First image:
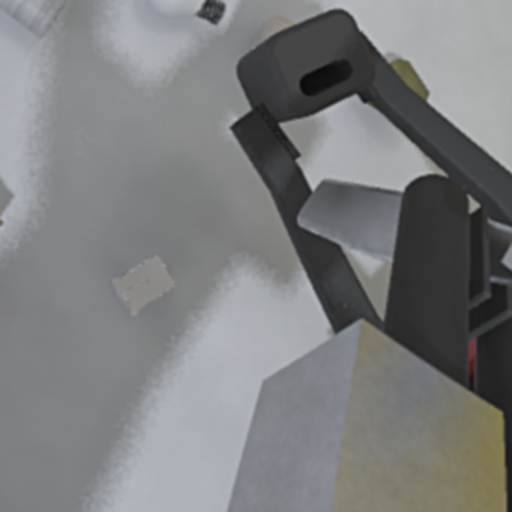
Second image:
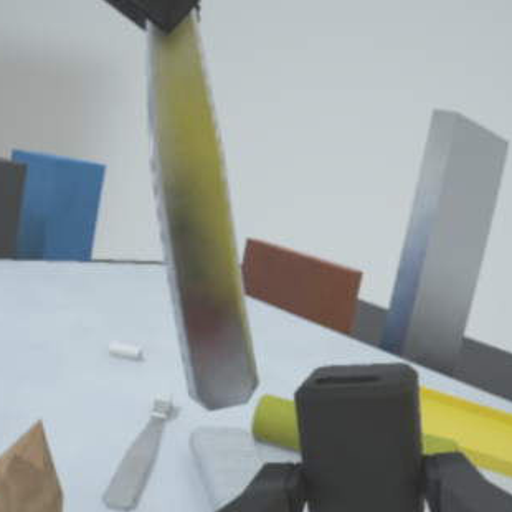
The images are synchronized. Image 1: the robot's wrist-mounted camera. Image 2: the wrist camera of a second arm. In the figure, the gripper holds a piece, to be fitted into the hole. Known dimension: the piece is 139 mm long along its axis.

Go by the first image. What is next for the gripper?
Tilt the piece's back end 3 degrees toward the top of the picture, pivoting on its leading end. Roll it 28 degrees clockwise, as seen from its back end. Shift the piece 35.8 mm toward the top of the picture and 10.8 mm further from the camera. Then guide it straight in.

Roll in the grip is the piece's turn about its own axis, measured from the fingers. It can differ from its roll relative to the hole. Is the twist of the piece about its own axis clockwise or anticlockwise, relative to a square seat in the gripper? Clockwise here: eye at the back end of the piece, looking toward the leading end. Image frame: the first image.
Anticlockwise
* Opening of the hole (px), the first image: [326, 77]
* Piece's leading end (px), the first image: [312, 201]
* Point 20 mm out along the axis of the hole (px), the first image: [350, 68]
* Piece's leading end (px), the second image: [227, 405]
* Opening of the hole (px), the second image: [347, 379]
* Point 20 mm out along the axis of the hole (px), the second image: [340, 305]
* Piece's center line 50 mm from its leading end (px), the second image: [190, 182]
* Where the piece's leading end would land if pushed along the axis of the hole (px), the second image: [229, 419]
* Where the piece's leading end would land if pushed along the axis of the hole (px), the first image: [308, 201]

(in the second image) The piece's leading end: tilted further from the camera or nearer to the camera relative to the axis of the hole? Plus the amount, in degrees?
Further, 1 degree

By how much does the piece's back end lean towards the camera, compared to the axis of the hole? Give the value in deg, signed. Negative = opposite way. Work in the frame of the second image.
+1
